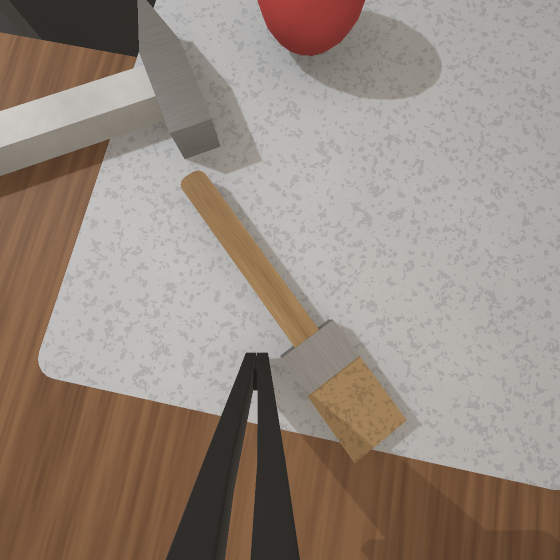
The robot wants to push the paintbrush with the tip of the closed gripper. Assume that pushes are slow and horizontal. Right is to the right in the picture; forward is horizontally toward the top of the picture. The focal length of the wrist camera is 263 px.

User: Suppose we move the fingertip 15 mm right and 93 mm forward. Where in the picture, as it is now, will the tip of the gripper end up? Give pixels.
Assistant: (280, 217)

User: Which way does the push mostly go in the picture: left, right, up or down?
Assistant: up

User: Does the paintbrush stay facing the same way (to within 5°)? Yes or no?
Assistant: No
